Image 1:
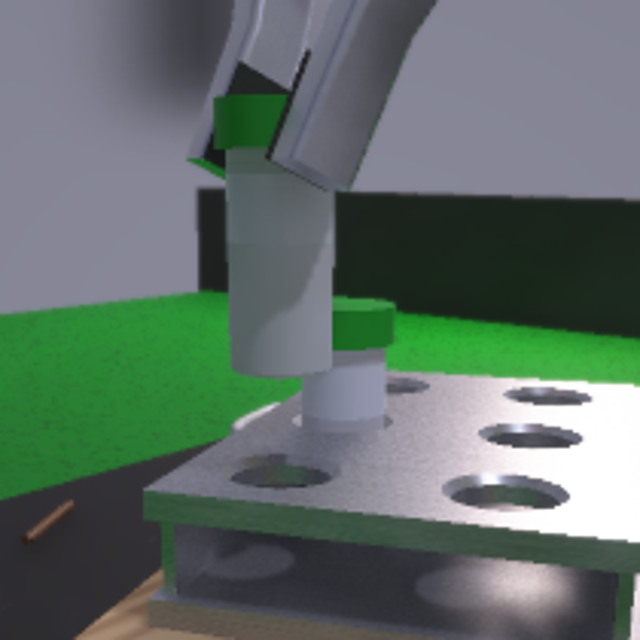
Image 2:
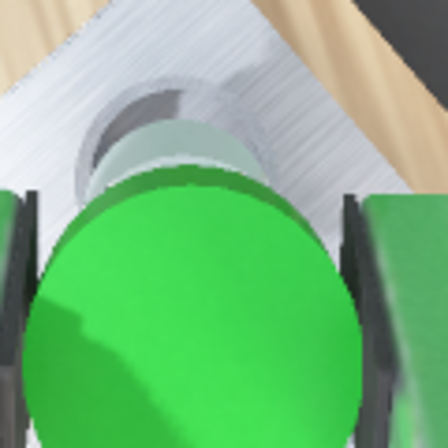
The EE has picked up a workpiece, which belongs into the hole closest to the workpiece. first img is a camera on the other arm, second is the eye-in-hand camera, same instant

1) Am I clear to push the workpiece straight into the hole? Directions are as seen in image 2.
Yes. It's lined up and straight, so slide it straight in.
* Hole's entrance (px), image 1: [281, 470]
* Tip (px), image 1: [281, 370]
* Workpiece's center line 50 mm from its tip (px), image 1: [279, 121]
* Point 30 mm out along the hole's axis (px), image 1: [280, 333]
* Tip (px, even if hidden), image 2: [178, 216]
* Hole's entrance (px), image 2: [176, 180]
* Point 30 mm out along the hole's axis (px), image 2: [179, 230]
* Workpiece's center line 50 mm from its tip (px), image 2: [191, 346]
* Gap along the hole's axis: 22.1 mm
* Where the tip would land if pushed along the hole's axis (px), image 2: [176, 180]
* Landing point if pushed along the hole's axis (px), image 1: [281, 470]
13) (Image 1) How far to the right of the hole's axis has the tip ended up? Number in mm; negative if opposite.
+0.1
